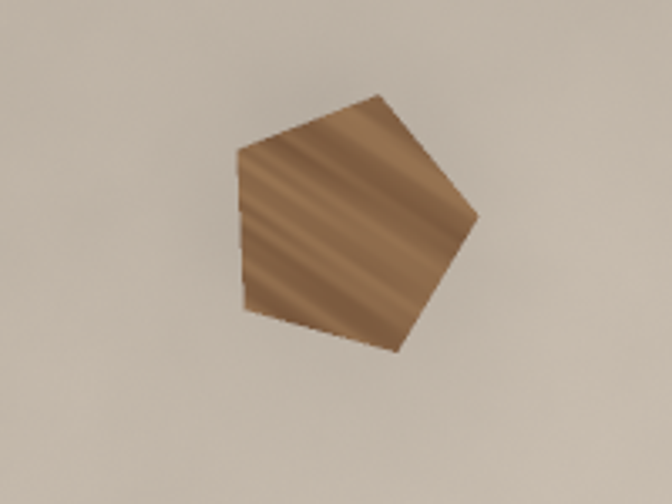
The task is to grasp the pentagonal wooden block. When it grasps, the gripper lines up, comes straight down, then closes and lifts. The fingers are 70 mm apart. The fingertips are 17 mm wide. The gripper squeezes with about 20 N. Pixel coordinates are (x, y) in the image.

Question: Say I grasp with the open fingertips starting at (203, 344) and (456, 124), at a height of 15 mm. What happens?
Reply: It's held firmly, and lifts cleanly.
